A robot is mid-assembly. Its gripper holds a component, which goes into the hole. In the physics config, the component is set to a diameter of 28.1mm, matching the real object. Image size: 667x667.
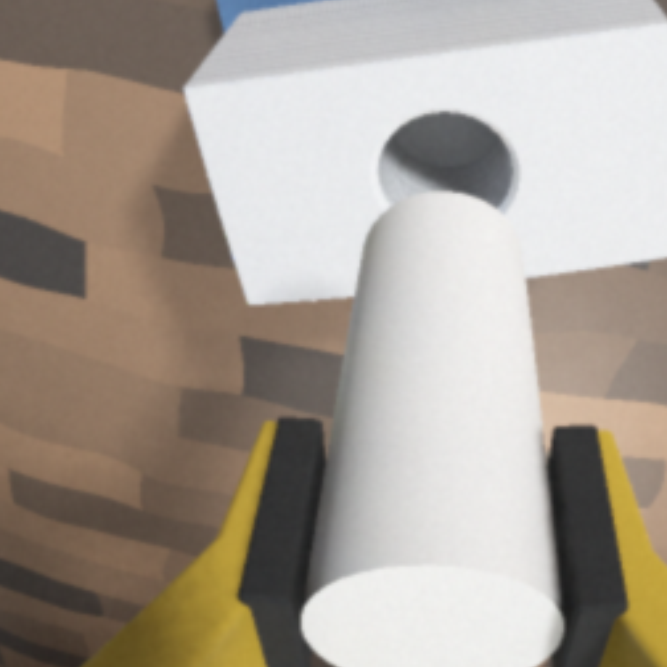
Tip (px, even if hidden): (442, 257)
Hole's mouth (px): (445, 176)
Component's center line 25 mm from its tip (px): (439, 349)
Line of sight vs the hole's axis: 28.7°
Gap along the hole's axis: 43.7 mm
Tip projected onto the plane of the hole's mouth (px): (445, 146)
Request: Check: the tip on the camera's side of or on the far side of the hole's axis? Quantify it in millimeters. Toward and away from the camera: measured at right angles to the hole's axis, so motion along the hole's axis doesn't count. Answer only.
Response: 7.6 mm to the camera's side
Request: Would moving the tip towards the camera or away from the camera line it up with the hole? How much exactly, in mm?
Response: 7.6 mm away
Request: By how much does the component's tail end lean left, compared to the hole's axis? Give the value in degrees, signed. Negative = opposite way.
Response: 0.0
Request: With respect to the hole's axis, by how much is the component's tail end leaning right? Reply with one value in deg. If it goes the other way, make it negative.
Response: 0.0
